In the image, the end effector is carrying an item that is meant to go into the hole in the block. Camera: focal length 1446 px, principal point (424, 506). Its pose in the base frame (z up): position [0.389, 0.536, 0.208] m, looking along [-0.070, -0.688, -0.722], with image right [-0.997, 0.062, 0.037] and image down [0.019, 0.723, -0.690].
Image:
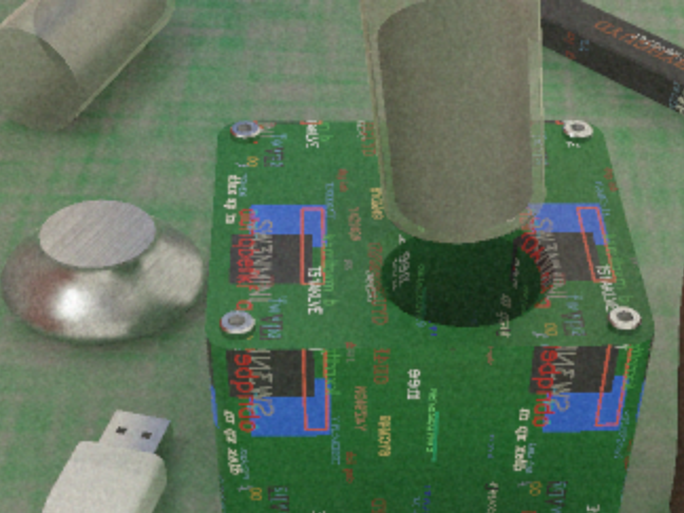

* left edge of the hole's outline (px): (380, 262)
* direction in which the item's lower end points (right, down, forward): [0.08, 0.72, 0.69]
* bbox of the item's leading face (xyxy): [392, 163, 537, 243]
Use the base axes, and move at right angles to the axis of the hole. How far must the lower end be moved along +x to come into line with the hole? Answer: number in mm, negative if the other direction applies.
0.0
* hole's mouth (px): (461, 268)
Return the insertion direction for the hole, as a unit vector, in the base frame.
[0.00, 0.00, -1.00]
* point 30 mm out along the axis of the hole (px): (472, 120)
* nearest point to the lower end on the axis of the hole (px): (465, 213)
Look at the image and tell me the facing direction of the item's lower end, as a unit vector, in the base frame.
[-0.11, 0.05, -0.99]
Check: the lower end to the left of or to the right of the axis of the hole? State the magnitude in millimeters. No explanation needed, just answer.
left, 0.4 mm
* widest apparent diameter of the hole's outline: 162 px
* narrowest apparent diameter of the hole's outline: 99 px
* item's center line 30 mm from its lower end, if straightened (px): (474, 44)
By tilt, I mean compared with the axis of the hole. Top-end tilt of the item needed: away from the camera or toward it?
The top end needs tilting 2° toward the camera.
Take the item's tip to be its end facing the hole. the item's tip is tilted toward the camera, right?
yes
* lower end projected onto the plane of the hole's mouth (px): (460, 257)
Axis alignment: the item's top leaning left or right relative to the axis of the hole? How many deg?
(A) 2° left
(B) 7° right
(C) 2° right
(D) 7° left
D
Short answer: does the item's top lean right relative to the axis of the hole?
no
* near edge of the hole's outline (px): (458, 319)
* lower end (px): (464, 202)
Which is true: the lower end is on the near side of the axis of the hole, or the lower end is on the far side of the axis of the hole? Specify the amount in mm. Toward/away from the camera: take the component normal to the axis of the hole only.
far side, 3.3 mm
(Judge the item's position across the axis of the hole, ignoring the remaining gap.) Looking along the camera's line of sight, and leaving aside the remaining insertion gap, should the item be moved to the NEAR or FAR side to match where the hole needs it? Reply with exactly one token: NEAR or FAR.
NEAR
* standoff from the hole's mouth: 11.8 mm
